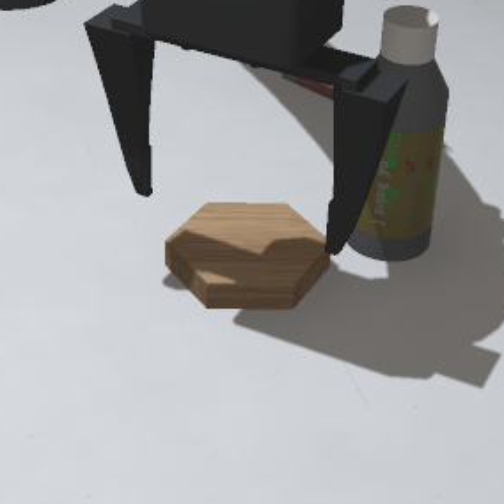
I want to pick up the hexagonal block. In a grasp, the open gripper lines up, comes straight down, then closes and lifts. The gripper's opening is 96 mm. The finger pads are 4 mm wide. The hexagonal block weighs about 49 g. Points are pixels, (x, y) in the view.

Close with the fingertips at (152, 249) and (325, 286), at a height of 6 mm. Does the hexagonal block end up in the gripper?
Yes
